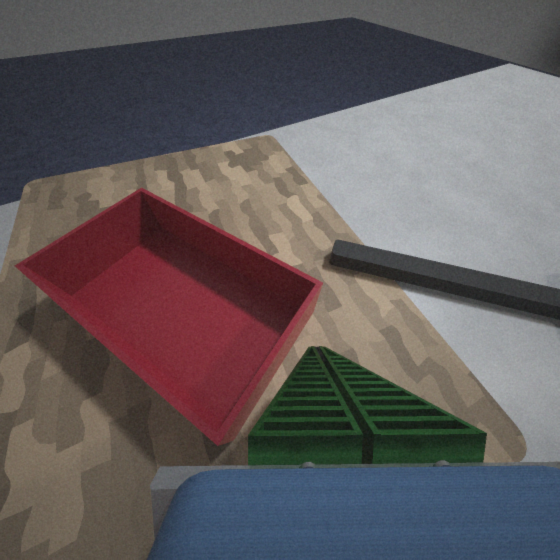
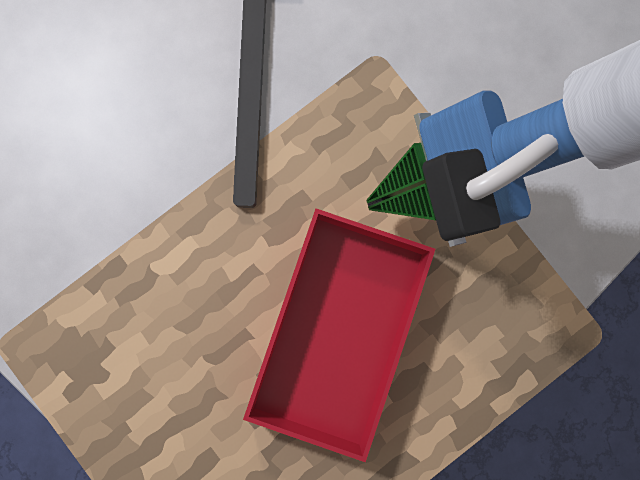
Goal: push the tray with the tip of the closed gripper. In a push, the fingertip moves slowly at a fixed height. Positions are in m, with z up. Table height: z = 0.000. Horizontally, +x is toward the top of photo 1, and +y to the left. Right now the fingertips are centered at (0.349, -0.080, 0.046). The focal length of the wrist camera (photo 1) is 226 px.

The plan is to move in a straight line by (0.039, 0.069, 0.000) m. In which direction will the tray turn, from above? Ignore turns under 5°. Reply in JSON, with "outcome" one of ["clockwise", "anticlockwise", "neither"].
{"outcome": "neither"}

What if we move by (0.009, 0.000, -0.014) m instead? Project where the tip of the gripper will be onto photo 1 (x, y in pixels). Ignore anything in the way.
(312, 350)
